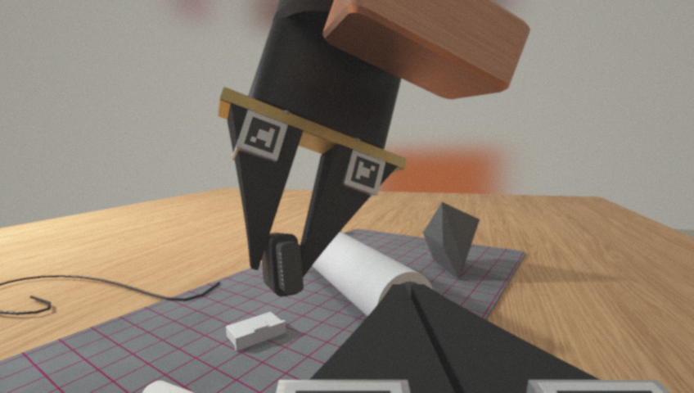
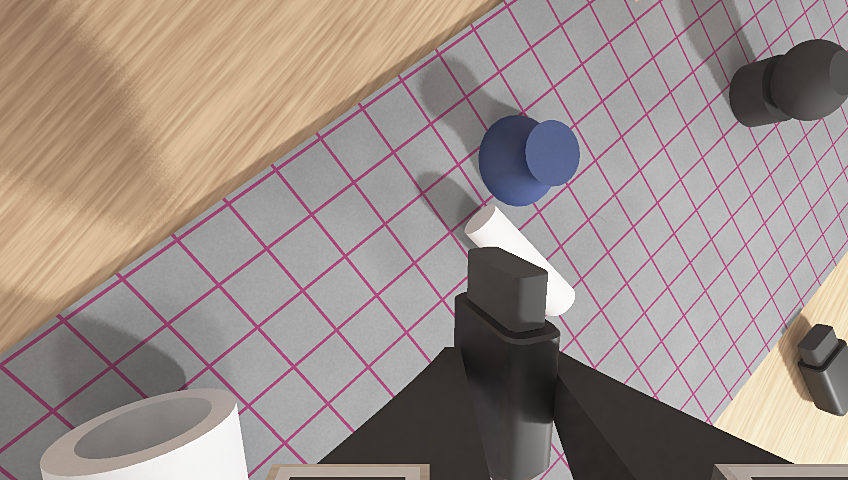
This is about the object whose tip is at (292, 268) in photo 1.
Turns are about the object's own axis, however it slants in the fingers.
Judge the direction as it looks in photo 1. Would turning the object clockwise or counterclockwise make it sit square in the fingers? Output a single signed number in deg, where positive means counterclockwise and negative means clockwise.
-22
